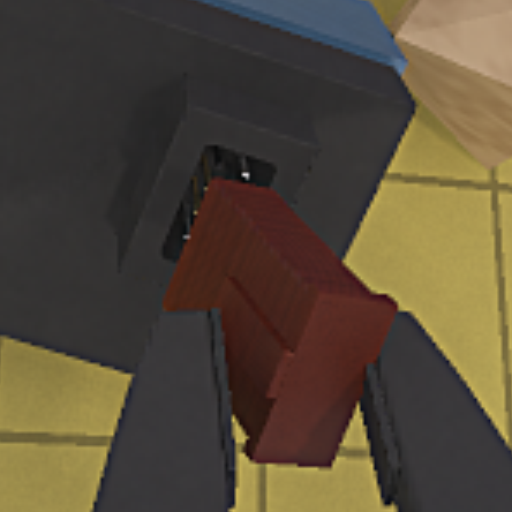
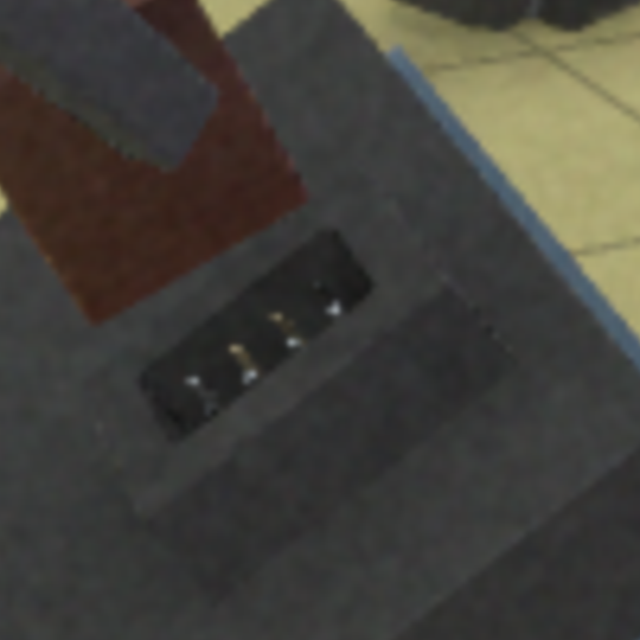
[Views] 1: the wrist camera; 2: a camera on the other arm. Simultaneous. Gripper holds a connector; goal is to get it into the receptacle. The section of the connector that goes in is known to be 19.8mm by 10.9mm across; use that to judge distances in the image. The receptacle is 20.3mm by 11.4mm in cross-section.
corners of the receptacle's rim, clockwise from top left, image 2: x=134, y=376, x=331, y=221, x=377, y=288, x=171, y=450
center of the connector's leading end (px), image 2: x=177, y=219
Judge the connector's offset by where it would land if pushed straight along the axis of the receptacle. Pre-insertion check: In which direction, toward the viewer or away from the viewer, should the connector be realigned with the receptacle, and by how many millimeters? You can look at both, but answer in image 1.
Away from the viewer, 2 mm
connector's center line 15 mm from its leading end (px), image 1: x=269, y=312
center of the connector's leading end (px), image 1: x=218, y=247
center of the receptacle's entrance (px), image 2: x=253, y=333
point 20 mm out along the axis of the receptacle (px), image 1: x=232, y=299
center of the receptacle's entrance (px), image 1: x=217, y=211
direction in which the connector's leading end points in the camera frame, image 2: [0.42, 0.67, 0.61]
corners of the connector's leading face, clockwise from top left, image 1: x=210, y=175, x=276, y=189, x=225, y=316, x=158, y=307
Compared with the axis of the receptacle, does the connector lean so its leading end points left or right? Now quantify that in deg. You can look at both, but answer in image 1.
20° left
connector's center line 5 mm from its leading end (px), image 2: x=154, y=182
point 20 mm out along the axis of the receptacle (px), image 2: x=105, y=164
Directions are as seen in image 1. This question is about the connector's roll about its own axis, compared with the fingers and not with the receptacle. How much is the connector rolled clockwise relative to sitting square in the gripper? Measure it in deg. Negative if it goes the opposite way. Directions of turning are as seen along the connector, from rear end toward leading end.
22
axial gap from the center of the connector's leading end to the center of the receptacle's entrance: 11 mm
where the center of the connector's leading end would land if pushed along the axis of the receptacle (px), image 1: x=210, y=201
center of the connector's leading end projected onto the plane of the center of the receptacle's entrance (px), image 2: x=259, y=314
